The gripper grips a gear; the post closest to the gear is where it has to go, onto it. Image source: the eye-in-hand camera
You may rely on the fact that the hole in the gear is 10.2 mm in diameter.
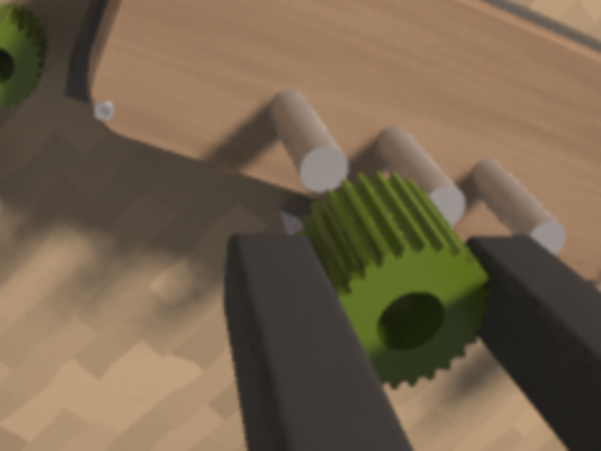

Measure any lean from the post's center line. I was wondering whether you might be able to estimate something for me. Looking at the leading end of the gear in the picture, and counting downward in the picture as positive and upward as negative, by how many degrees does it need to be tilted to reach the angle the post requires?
+2.3°
